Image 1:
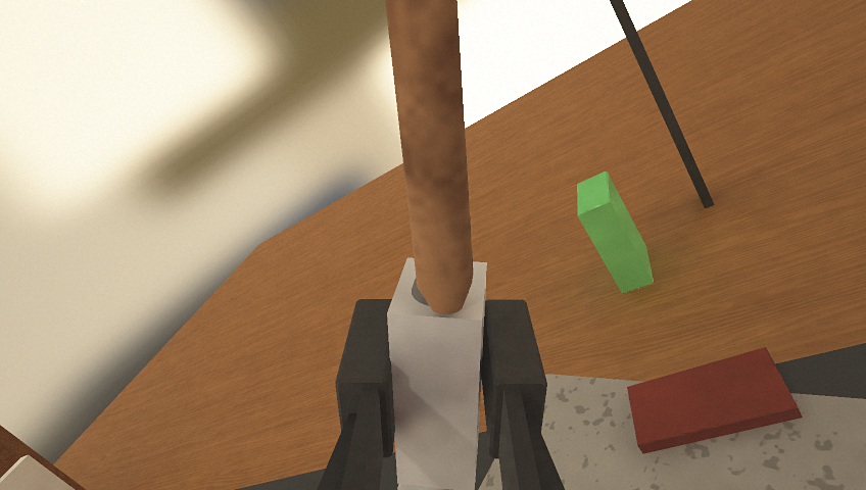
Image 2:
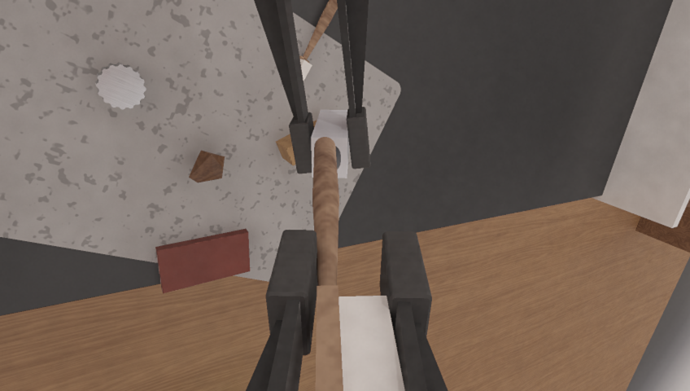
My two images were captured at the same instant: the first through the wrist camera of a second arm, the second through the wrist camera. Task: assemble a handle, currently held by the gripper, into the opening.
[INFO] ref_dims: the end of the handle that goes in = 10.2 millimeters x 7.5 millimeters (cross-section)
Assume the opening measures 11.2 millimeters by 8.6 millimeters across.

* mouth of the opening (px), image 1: (441, 285)
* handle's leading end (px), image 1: (447, 303)
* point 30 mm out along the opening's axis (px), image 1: (440, 81)
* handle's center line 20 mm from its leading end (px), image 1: (436, 166)
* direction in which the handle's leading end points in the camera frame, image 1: [0.08, 0.91, 0.42]
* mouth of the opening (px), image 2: (329, 158)
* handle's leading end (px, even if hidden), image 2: (324, 145)
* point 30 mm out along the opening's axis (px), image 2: (322, 193)
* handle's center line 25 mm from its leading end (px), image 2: (325, 176)
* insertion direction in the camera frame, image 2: [0.03, -0.45, 0.89]
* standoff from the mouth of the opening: 0.4 mm
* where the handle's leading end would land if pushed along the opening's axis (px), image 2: (324, 145)
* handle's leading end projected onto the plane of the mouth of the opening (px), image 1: (447, 305)
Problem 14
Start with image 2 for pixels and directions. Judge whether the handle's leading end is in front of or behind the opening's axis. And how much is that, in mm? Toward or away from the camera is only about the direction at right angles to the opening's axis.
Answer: 4.6 mm in front
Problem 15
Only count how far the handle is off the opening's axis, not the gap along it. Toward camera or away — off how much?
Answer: 4.6 mm toward the camera.
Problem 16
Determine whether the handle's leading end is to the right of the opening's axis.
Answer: no
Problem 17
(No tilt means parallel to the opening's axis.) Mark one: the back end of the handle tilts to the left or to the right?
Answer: right
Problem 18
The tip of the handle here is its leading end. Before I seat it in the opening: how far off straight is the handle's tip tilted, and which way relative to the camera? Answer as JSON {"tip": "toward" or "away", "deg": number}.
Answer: {"tip": "toward", "deg": 2}
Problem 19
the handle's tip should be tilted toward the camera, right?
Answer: no
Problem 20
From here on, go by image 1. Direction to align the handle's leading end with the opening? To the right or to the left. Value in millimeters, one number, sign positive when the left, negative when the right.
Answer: 1.0
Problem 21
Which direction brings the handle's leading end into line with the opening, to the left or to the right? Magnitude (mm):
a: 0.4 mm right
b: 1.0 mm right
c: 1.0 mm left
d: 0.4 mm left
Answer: c
